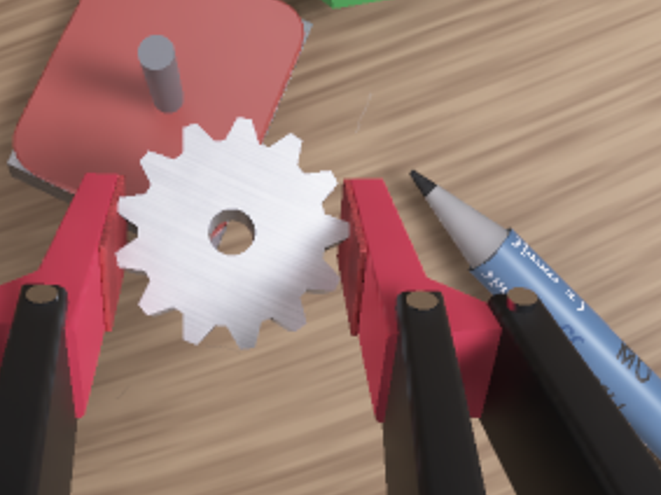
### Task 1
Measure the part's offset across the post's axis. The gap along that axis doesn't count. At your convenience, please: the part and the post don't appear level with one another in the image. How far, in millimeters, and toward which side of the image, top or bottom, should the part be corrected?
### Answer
Toward the top, 41 mm

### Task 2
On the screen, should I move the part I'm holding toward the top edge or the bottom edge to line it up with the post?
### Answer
top

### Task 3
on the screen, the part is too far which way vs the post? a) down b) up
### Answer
a

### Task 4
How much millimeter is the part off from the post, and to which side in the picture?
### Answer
16 mm to the right

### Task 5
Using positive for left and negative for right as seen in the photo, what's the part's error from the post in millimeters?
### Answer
-16 mm

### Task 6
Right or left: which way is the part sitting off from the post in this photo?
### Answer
right
